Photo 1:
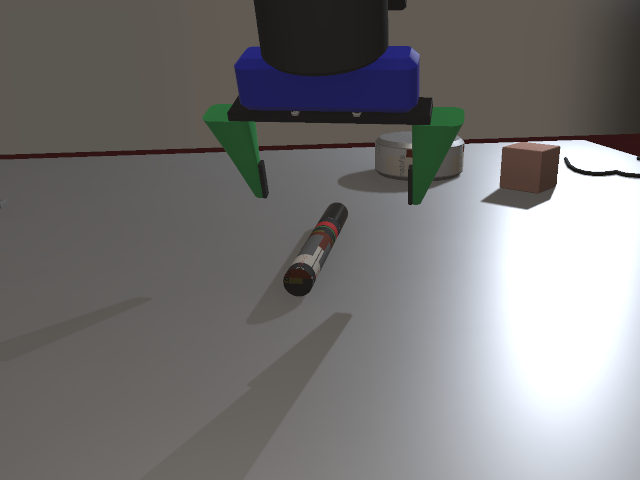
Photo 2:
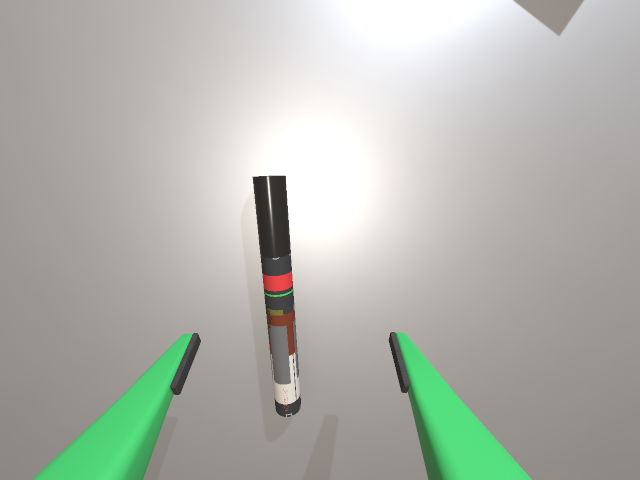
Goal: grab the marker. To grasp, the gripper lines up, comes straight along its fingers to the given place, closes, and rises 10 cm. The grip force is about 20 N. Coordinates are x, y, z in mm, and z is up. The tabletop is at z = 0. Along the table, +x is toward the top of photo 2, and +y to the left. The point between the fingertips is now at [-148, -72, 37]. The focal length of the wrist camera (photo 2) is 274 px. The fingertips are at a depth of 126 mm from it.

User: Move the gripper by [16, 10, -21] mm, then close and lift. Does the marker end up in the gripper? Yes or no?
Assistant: No
